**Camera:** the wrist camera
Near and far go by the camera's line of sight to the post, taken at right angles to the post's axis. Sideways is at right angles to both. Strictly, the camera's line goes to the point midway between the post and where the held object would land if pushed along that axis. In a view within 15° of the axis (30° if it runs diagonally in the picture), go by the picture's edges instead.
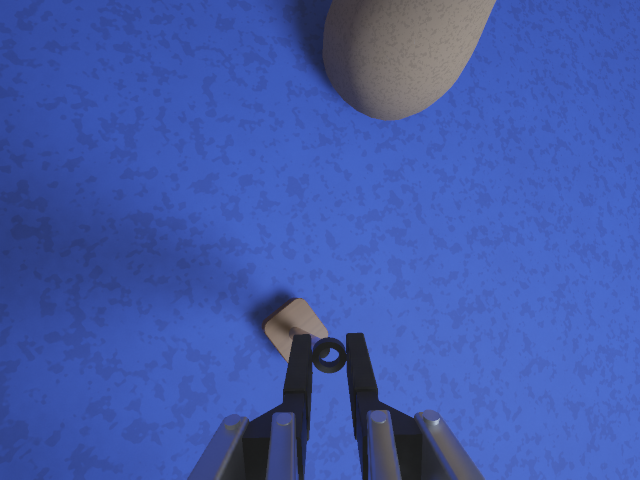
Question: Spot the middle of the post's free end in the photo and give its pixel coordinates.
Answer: [321, 349]
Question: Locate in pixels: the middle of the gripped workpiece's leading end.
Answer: [329, 352]
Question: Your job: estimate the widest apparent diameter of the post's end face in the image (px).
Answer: 19
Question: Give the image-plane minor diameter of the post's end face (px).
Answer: 17
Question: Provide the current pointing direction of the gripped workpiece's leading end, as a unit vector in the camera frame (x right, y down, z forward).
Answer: [0.01, -0.20, 0.98]
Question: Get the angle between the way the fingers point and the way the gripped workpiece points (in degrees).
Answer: 0
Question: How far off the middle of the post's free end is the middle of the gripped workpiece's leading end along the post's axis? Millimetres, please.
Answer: 6 mm
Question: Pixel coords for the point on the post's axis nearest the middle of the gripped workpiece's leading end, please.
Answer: [325, 351]
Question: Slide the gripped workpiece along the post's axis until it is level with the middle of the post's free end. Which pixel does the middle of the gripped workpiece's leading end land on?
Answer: [325, 350]
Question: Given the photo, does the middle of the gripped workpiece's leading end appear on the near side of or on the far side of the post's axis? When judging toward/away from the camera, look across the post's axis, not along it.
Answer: far side
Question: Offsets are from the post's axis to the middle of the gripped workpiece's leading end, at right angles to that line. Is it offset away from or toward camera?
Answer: Away
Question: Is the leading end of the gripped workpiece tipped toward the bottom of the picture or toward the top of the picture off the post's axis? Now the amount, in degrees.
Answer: 26 degrees up
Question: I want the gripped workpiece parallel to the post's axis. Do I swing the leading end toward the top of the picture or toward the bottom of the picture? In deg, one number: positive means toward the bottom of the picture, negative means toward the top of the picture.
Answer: 26
